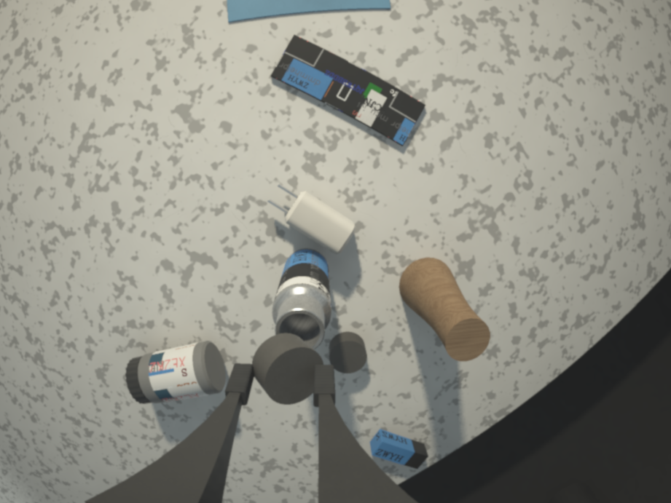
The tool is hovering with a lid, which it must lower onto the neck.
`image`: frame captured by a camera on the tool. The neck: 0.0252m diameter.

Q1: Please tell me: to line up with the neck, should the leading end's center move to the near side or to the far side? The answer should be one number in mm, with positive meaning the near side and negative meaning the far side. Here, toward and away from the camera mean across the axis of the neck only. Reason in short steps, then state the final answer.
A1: Leading end at [280, 361], neck at [299, 332]
Gap along the axis ≈ 12.6 mm
Pushed straight on, it lands at [282, 348]
Its miss has a component of 19.0 px to the far side
Scale that way ≈ 1.74 px/mm
Offset = 19.0 / 1.74 = 10.9 mm
Final answer: 10.9
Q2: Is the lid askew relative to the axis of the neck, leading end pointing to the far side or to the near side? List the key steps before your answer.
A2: Leading end at [280, 361]
10 mm back along its center line: [289, 370]
If it were straight, that would be at [278, 371]
The difference has a component of 1.5 px to the near side
At about 1.81 px/mm, that's 1.5 / 1.81 = 0.8 mm
Its back end leans asin(0.8 / 10) = 5° that way, so its leading end points to the far side
Final answer: far side
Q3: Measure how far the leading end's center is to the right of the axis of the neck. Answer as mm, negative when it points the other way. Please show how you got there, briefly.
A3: Leading end at [280, 361], neck at [299, 332]
Gap along the axis ≈ 12.6 mm
Pushed straight on, it lands at [282, 348]
Its miss has a component of 14.5 px left
Scale that way ≈ 1.98 px/mm
Offset = 14.5 / 1.98 = 7.3 mm
Final answer: -7.3
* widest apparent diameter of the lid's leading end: 61 px
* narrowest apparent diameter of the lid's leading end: 49 px
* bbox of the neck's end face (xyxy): [275, 310, 323, 352]
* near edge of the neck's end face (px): [303, 310]
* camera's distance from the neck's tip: 19.7 cm
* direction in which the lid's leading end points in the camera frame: [-0.49, -0.24, 0.84]
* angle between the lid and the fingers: 30 degrees
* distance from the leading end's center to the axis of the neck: 13.2 mm
